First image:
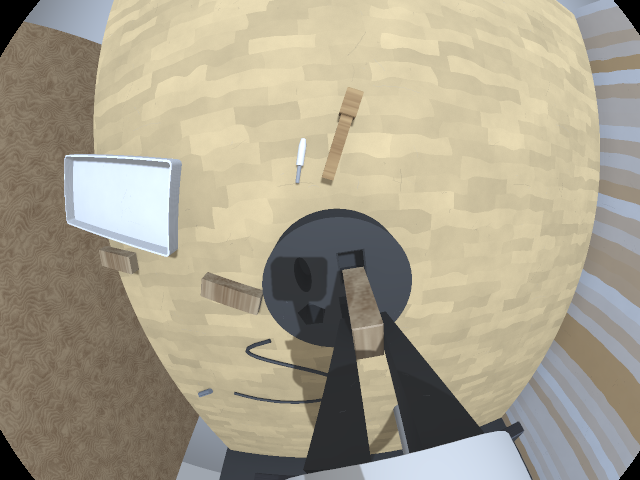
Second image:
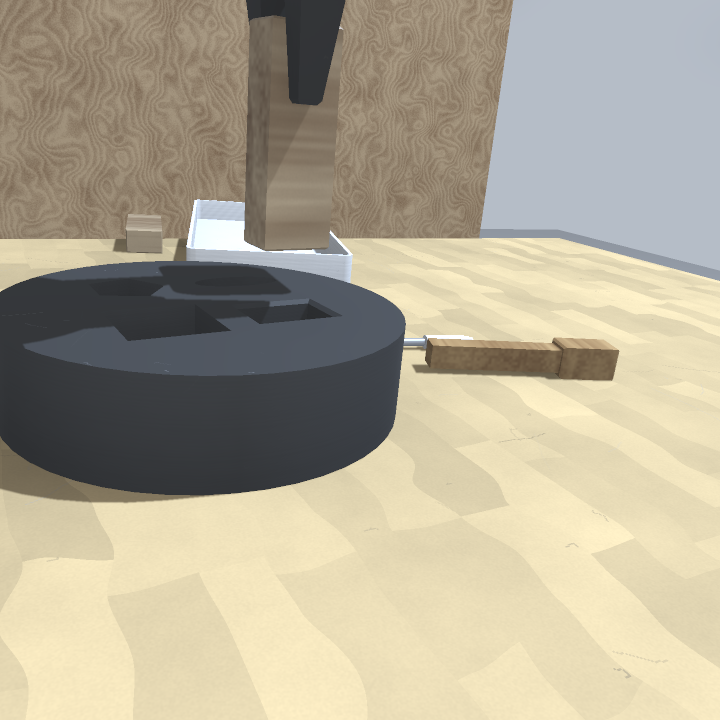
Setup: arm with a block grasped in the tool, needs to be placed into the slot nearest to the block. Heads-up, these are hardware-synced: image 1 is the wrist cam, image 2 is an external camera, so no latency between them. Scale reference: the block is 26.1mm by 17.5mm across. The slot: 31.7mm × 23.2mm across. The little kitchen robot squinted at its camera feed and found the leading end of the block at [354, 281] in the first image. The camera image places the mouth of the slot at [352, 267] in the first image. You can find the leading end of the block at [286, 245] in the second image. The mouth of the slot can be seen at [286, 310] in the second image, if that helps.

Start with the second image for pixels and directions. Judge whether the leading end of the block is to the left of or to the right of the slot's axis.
left
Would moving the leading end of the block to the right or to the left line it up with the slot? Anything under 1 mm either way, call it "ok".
right
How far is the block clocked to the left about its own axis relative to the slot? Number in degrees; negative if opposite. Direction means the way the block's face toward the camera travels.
0
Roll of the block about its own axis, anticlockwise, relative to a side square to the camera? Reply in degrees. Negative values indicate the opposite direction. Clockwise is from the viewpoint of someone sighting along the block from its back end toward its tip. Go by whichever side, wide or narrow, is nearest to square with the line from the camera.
+28
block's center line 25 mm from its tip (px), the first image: [358, 297]
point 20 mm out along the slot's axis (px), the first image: [355, 277]
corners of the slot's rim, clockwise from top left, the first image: [337, 254], [362, 250], [366, 280], [342, 284]
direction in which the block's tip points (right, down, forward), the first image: [-0.01, -0.33, 0.94]
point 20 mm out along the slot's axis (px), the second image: [289, 258]
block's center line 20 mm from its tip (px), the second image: [288, 190]
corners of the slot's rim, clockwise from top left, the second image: [235, 305], [308, 299], [337, 315], [261, 322]
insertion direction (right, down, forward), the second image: [-0.08, 0.94, 0.33]
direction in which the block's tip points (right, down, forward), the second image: [-0.08, 0.94, 0.34]
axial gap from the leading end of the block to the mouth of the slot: 24.5 mm
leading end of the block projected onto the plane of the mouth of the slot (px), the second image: [283, 309]
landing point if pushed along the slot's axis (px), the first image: [351, 269]
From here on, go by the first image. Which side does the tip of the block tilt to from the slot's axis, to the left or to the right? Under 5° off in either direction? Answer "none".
none
